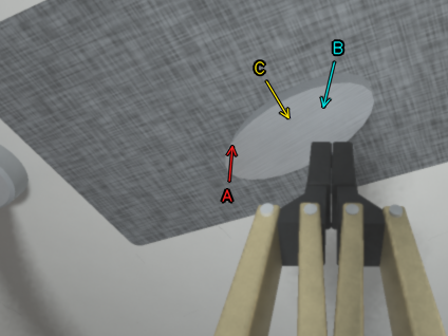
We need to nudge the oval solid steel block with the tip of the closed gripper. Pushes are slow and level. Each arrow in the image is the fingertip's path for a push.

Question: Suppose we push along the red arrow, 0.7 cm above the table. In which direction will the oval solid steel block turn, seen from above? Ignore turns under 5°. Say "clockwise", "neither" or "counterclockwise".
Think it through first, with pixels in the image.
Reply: The push goes from (229, 181) to (232, 146).
In the image, it goes mostly up.
The center of mass is at (296, 129).
The push's line passes left of the center of mass.
Pushing up, left of the center of mass, turns it clockwise.
Answer: clockwise
